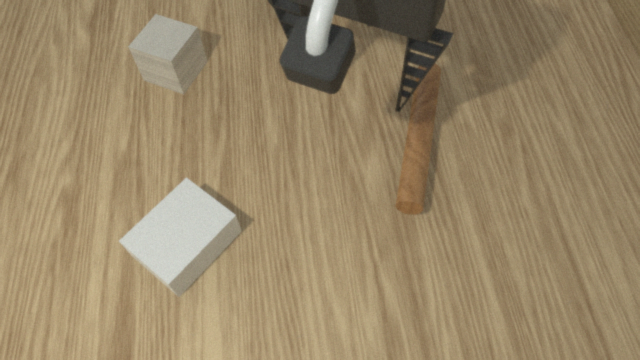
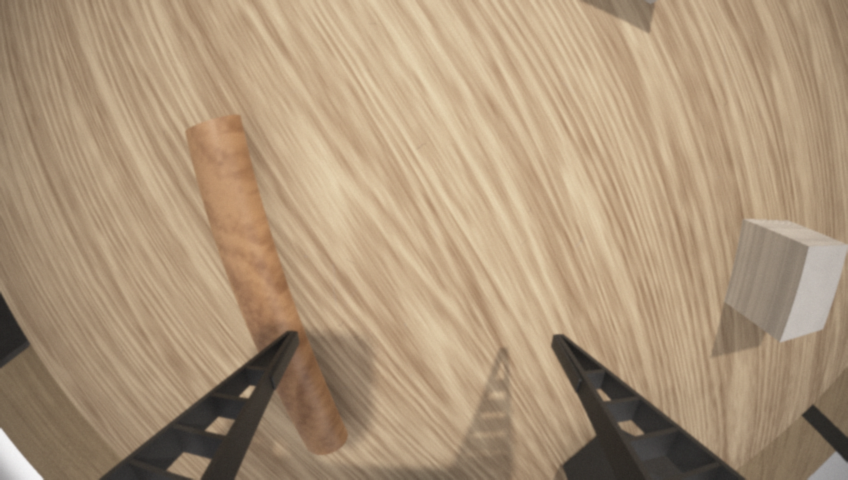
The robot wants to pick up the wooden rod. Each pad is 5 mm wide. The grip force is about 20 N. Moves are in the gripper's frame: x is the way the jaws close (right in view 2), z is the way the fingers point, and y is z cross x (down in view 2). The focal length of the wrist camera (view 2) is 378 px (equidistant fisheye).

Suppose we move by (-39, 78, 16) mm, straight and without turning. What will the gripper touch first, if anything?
Nothing

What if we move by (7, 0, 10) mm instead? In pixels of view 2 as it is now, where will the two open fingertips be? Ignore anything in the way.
(324, 324) and (561, 326)
